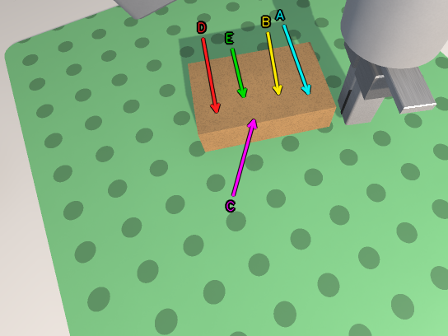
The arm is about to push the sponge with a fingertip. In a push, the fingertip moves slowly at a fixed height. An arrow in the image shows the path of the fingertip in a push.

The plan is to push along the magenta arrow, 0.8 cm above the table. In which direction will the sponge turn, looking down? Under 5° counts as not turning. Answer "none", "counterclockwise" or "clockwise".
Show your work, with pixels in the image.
The push goes from [233, 195] to [253, 120].
In the image, it goes mostly up.
The center of mass is at [259, 95].
The push's line passes through the center of mass.
Pushing up, through the center of mass, slides it with almost no turn.
Answer: none
